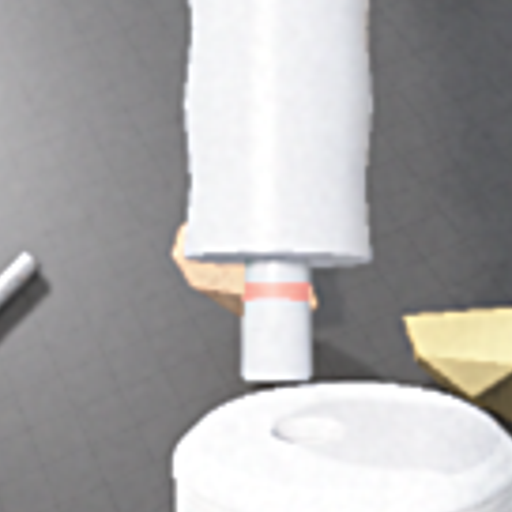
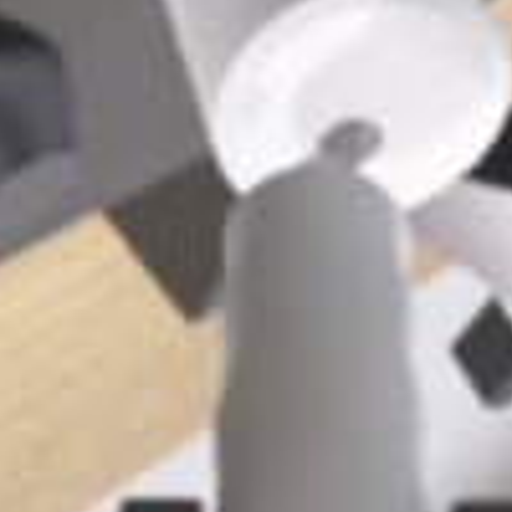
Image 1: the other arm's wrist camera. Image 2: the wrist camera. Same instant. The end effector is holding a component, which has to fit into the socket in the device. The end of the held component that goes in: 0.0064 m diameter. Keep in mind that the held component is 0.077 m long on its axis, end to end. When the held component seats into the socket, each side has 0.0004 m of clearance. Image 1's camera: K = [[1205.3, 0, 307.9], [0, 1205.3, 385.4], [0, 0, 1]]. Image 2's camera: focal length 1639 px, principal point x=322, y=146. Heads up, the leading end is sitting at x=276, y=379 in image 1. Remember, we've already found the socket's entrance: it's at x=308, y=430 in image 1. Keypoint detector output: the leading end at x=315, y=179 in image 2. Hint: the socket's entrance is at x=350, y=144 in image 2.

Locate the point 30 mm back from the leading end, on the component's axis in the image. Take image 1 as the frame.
x=279, y=63

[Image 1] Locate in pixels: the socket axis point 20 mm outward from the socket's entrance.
x=305, y=218

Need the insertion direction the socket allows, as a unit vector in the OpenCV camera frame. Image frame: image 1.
[0.01, 0.95, 0.31]

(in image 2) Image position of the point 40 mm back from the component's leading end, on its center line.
x=321, y=436

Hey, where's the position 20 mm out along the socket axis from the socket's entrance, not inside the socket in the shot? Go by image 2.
x=406, y=276

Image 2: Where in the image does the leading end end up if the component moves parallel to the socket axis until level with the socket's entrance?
x=306, y=155

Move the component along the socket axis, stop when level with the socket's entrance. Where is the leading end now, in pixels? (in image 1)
x=277, y=417

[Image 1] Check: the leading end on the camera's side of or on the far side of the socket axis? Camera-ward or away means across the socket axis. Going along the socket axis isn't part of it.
Far side

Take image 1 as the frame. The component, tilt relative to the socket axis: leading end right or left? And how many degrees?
Left, 1°

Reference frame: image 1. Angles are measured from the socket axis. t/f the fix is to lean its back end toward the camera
true

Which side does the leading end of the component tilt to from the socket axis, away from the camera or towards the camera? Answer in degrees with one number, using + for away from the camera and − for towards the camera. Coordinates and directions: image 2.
+14

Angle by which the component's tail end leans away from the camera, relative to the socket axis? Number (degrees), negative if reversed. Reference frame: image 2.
-14
